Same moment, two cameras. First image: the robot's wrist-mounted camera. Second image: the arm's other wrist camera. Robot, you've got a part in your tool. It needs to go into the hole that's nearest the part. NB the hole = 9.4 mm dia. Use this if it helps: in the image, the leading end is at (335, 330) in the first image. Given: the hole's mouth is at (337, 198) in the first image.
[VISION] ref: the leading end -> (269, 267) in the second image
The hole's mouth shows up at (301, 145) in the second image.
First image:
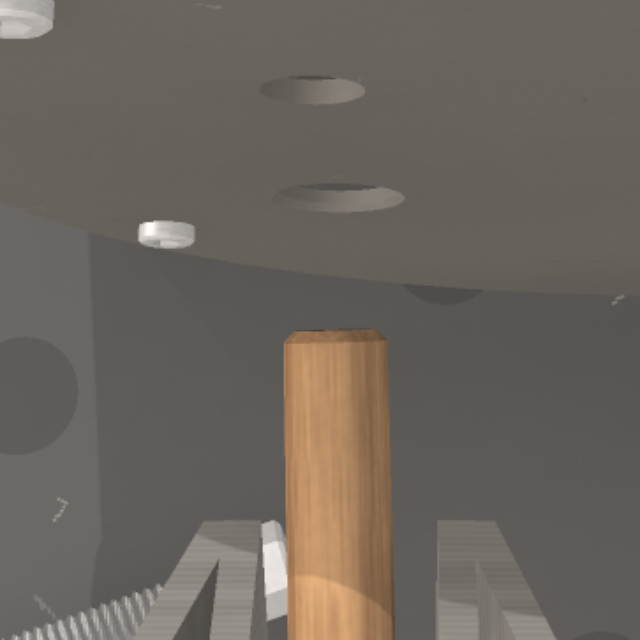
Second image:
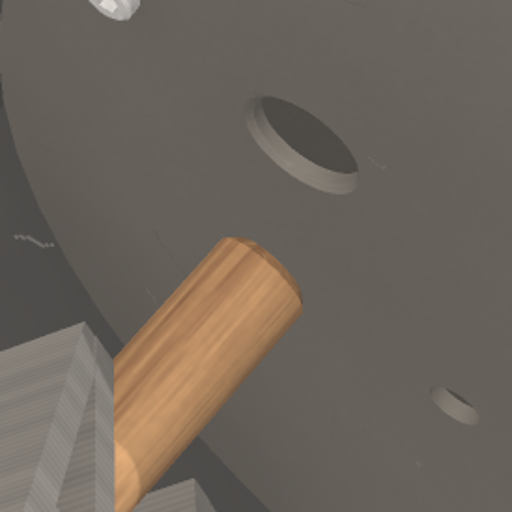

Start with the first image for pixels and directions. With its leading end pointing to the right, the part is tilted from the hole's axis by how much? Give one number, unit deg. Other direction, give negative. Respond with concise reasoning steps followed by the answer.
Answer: Leading end at (335, 330)
20 mm back along its center line: (340, 612)
If it were straight, that would be at (331, 616)
The difference has a component of 10.0 px to the right
At about 14.03 px/mm, that's 10.0 / 14.03 = 0.7 mm
Its back end leans asin(0.7 / 20) = 2° that way, so its leading end points to the left
Answer: -2
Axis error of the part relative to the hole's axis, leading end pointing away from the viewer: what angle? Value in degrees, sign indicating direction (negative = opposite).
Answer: -9
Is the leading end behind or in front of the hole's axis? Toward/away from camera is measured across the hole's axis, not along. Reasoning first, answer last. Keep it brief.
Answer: The first image: leading end at (335, 330), hole at (337, 198)
The second image: leading end at (269, 267), hole at (301, 145)
Let g be the gap along the axis, d the offset away from the first image's camera, and s the offset to the right in the first image
s ≈ 0.0 mm
In the first image it looks 9.7 mm out along the axis: 0.98 g + 0.21 d = 9.7
In the second image it looks 3.4 mm across the axis (right is positive): -0.72 d + 0.7 s = 3.4
Solving: g = 10.9 mm, d = -4.7 mm
Answer: in front
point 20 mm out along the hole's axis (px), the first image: (333, 461)
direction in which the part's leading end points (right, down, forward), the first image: [-0.03, -0.98, 0.19]
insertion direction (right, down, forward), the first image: [0.00, -0.94, 0.34]
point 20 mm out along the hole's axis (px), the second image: (150, 348)
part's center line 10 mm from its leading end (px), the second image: (177, 372)
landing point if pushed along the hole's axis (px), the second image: (348, 157)
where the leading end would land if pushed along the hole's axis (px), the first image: (337, 184)
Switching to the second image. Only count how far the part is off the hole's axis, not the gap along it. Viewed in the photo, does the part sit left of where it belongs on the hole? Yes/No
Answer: No
